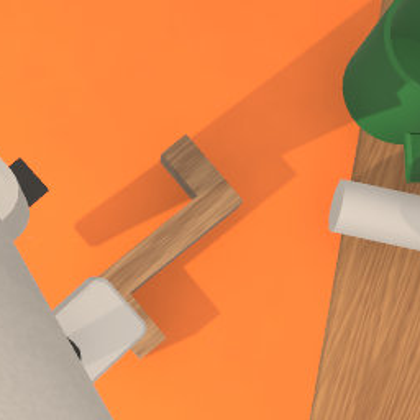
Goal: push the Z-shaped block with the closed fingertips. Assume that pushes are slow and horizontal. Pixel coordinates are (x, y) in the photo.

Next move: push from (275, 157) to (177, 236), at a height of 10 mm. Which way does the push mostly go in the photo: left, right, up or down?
left

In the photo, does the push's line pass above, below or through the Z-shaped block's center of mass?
Through it

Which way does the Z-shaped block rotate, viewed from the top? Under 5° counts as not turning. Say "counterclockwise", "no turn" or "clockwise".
no turn
